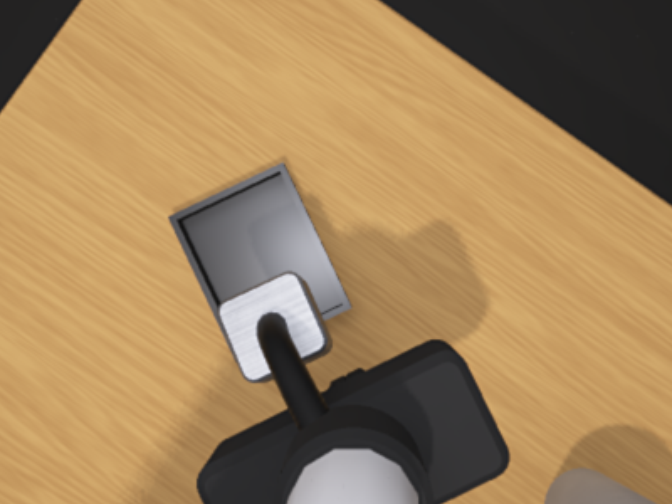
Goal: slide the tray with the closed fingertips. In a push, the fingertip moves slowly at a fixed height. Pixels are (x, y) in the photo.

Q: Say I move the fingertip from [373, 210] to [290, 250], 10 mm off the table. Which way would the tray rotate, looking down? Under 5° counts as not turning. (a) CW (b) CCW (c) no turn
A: c
